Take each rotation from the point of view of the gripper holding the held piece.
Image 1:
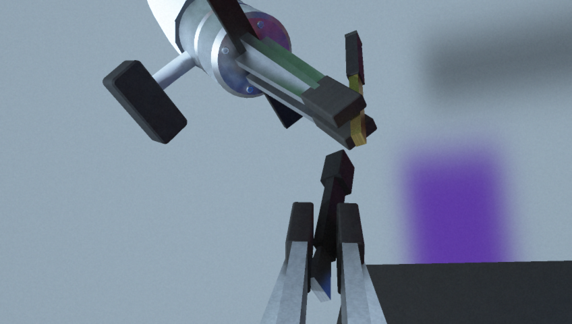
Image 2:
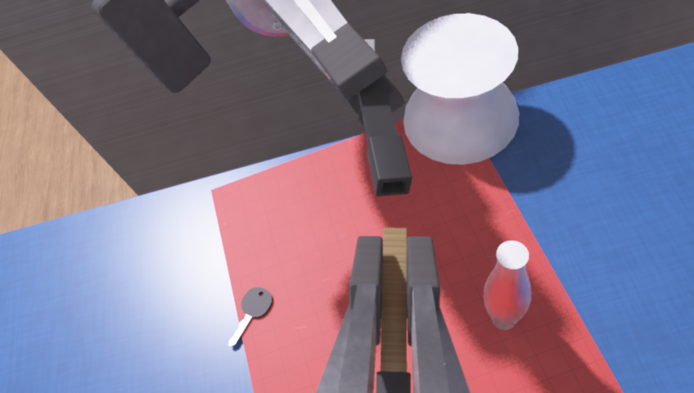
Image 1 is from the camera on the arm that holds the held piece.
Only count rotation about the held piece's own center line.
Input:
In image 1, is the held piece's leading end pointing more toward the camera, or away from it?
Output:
Away

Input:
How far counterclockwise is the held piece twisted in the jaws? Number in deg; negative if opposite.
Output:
29

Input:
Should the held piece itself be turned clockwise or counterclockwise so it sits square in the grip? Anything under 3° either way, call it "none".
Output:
Clockwise
